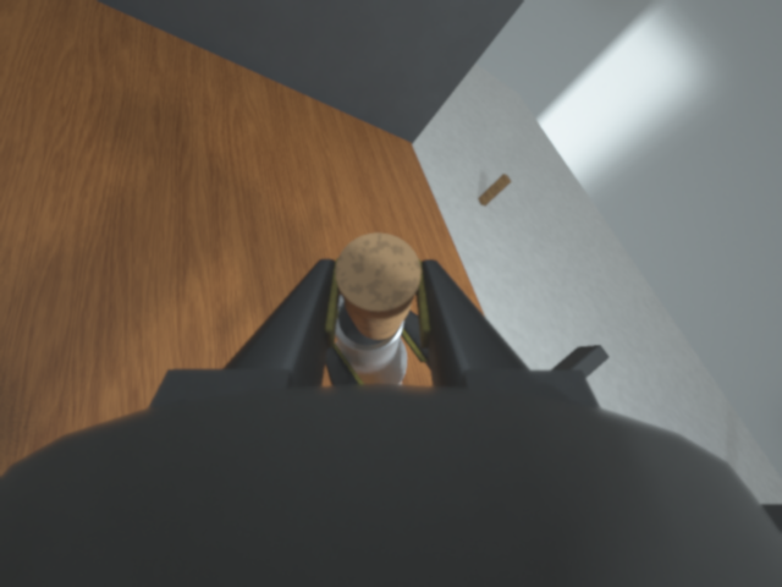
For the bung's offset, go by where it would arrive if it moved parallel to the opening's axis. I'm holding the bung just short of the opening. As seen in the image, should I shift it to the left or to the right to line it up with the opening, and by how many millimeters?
To the left, 2.8 mm
